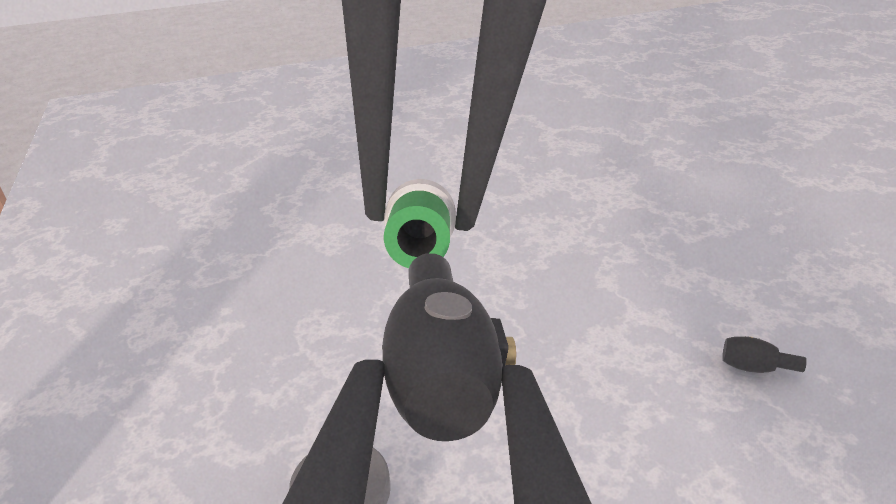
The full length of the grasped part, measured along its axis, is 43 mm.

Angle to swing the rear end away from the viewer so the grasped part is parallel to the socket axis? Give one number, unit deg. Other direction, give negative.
-8
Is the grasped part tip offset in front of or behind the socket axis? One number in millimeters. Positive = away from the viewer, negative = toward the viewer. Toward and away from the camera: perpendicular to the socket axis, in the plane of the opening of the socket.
2
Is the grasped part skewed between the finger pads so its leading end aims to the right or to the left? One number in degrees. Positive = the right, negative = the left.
-6
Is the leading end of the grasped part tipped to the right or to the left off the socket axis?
left
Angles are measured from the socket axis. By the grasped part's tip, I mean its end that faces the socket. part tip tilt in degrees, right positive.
-7
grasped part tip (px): (429, 271)
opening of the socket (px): (416, 238)
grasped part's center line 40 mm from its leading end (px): (447, 394)
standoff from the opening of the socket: 17 mm
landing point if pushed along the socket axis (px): (431, 247)
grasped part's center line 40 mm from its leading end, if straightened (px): (421, 360)
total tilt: 11°
